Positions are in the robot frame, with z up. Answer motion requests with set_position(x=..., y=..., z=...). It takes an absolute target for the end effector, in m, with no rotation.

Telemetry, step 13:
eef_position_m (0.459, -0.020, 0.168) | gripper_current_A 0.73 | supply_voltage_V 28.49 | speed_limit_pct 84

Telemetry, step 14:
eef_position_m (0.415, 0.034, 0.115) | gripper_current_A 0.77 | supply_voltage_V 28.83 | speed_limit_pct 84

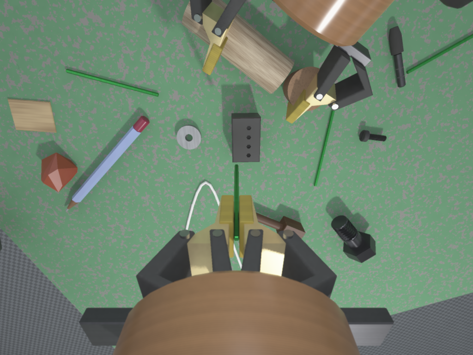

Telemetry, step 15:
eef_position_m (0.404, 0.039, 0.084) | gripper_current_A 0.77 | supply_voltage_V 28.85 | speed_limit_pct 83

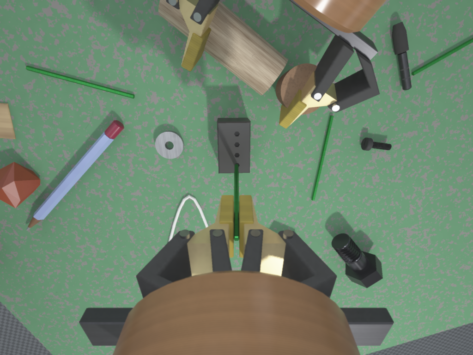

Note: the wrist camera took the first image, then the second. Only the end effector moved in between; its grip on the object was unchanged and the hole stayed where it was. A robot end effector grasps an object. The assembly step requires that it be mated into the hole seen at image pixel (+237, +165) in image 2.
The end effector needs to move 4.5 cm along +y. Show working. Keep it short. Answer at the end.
Now at (0.404, 0.039, 0.084)
Move by (0.000, 0.045, 0.000)
x: 0.404 + 0.000 = 0.404
y: 0.039 + 0.045 = 0.084
z: 0.084 + 0.000 = 0.084
So: set_position(x=0.404, y=0.084, z=0.084)

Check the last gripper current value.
0.77 A
